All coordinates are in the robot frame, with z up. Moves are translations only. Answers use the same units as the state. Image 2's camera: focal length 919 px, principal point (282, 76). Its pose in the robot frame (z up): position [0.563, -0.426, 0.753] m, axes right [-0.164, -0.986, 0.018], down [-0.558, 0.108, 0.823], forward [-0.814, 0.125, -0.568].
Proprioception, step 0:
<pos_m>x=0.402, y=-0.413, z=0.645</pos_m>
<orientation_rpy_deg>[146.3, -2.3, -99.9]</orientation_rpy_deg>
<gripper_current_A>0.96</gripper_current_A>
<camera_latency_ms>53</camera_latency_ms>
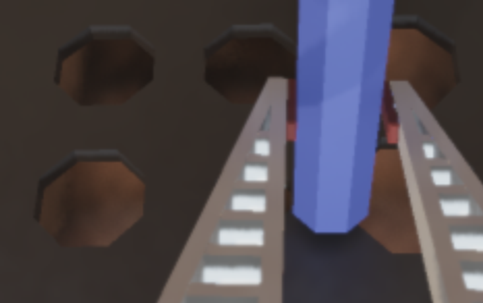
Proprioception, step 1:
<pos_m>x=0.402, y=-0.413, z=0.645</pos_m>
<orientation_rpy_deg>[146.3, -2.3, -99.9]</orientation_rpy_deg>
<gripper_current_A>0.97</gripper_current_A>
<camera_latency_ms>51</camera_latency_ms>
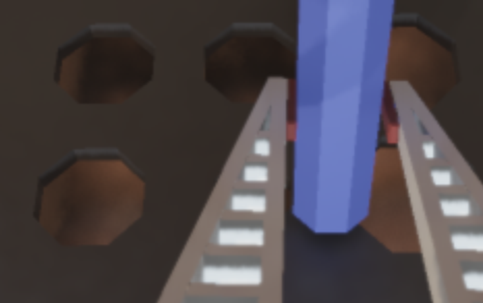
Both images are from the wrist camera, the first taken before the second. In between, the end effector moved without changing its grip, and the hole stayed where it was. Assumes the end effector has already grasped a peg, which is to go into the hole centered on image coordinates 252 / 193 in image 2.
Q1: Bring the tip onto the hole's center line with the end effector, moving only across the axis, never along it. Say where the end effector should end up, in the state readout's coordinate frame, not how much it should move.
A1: x=0.405, y=-0.395, z=0.641
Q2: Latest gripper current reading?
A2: 0.97 A
